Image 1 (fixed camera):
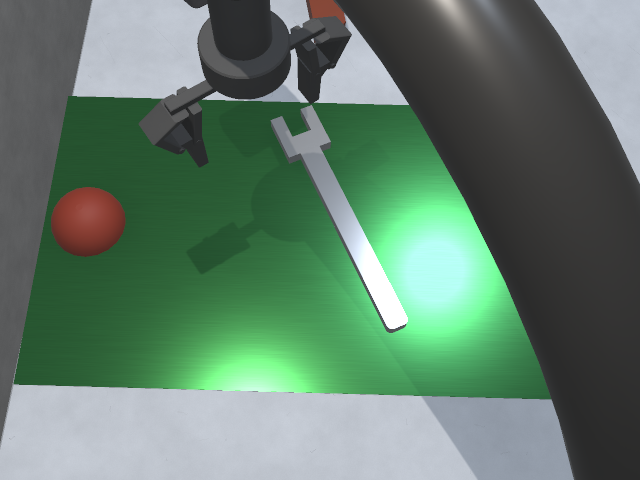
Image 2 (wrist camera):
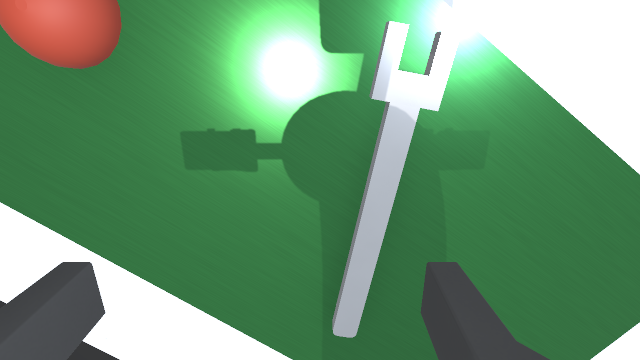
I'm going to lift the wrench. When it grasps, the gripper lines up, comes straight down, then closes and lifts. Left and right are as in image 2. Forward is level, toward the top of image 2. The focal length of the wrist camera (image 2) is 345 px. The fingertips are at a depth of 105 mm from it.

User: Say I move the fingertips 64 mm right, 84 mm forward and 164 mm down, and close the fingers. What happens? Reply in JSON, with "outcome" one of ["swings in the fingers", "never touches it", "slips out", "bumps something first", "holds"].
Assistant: {"outcome": "swings in the fingers"}

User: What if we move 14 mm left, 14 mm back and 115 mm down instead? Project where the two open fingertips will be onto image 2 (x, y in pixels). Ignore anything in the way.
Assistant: (191, 190) and (348, 189)

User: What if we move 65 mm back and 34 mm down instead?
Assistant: (174, 356) and (388, 357)
